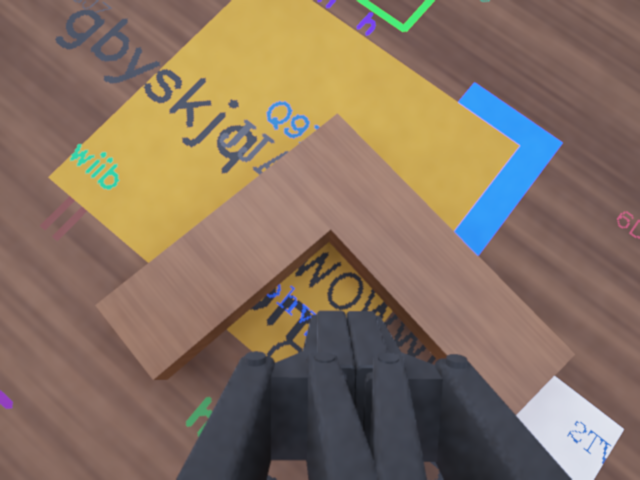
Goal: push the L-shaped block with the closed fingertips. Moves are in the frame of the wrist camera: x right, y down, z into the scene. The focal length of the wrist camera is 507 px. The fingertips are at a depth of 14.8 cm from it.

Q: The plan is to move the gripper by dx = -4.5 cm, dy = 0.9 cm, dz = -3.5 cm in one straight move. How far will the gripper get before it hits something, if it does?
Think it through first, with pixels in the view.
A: Path of the gripper's tip: (344, 347) to (151, 421)
Height above the table: 0.8 cm to 3.9 cm
Nothing is in the way.
Answer: All the way
